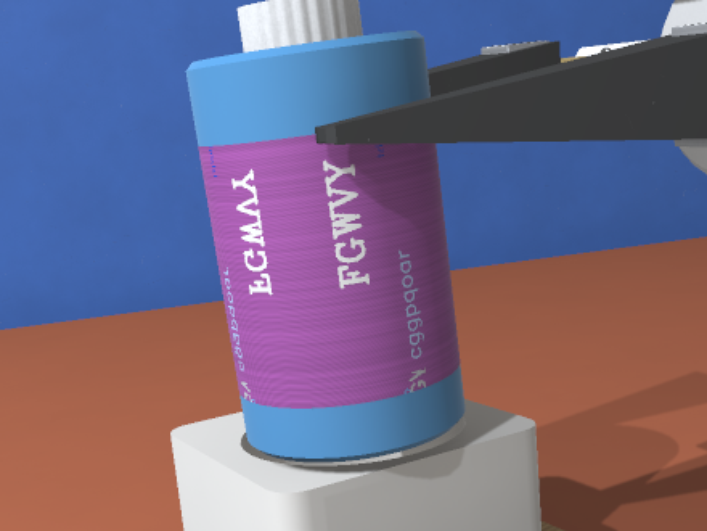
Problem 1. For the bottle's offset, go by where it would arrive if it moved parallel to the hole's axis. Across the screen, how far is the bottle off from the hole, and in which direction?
1 mm to the right
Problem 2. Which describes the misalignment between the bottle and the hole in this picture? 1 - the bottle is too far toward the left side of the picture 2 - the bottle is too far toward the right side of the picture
2
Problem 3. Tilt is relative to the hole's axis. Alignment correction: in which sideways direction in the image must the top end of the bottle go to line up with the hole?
Right
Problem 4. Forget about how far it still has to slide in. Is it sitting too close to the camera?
Yes
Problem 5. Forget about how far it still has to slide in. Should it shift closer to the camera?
No
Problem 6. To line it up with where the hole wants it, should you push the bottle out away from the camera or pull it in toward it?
Push out
